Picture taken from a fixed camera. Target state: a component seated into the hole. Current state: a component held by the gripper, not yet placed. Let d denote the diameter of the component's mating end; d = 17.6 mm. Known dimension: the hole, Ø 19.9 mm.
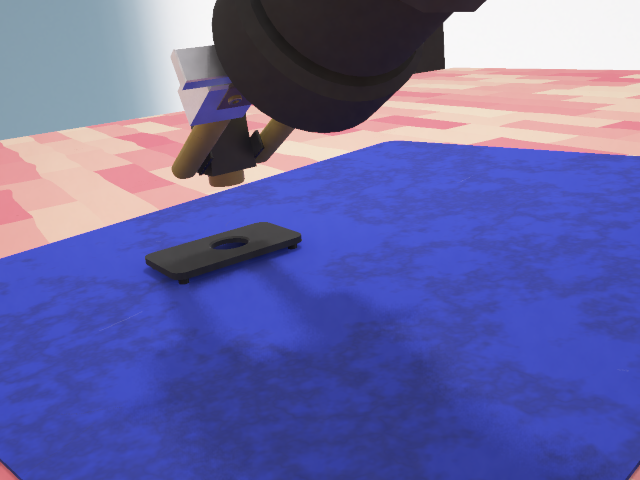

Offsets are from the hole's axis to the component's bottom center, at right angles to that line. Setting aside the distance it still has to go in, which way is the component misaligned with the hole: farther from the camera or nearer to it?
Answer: Nearer
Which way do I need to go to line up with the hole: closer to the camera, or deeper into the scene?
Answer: Deeper into the scene.
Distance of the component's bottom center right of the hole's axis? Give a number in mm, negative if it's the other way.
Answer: 3
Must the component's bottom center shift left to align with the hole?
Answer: Yes
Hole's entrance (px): (229,242)
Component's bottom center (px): (227,182)
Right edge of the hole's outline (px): (248,239)
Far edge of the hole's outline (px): (228,237)
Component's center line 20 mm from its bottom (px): (221,142)
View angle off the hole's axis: 73°
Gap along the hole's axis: 34 mm
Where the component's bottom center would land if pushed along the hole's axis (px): (236,247)
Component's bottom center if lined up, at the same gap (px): (220,179)
